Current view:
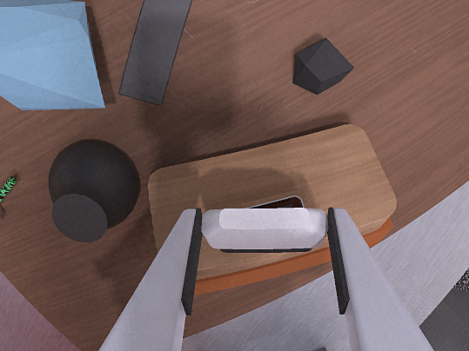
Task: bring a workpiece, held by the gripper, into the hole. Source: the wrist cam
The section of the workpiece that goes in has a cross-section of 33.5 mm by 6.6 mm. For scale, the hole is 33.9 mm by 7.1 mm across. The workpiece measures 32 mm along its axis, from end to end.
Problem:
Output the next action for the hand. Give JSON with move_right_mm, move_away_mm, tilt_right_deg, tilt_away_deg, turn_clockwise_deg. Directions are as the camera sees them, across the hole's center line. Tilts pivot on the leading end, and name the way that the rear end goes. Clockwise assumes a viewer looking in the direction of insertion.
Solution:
{"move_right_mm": -1.8, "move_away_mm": 13.8, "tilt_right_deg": 1, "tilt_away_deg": 0, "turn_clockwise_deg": -15}

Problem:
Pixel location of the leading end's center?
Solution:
(266, 244)

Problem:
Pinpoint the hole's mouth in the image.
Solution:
(259, 214)

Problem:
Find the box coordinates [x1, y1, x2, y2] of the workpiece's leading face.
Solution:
[219, 234, 313, 253]

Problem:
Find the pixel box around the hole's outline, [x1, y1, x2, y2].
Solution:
[216, 197, 302, 231]

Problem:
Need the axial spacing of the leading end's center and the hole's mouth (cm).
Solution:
0.65 cm

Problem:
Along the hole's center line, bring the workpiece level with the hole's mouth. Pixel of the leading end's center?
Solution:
(266, 248)

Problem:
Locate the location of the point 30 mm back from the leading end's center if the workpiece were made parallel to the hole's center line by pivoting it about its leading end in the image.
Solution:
(265, 220)
